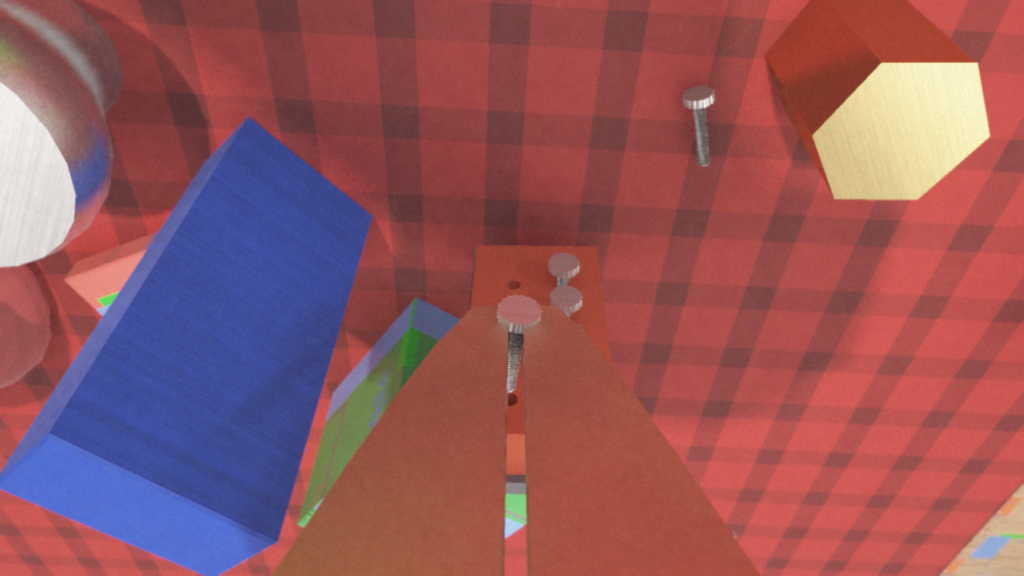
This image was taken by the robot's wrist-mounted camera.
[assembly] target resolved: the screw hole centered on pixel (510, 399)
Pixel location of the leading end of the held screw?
[507, 386]
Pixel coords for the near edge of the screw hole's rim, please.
[510, 405]
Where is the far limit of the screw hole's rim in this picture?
[509, 393]
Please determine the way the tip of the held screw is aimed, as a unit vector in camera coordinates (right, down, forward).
[-0.11, 0.75, 0.66]
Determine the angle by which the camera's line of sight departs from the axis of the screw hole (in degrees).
39.8
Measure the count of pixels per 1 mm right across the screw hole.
5.0
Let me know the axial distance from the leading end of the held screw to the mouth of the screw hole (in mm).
14
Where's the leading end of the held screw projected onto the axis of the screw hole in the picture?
[509, 352]
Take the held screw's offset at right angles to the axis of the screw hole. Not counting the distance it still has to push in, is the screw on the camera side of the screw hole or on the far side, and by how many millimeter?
On the camera side, 8 mm.
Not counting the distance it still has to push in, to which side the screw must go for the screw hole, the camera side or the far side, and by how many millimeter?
To the far side, 8 mm.
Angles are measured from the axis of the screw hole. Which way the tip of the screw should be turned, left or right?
It should be turned to the right.
